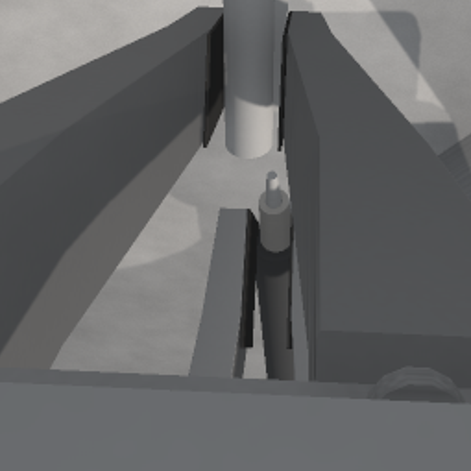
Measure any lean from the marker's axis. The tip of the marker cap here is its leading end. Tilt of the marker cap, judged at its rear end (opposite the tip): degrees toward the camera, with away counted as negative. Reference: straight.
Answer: -8°

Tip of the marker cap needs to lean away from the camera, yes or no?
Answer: Yes

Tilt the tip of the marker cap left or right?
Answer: Right

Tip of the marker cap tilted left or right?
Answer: Left

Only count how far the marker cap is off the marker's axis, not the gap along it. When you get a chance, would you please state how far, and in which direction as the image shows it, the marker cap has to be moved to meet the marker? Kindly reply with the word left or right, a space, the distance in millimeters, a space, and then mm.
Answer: right 4.2 mm
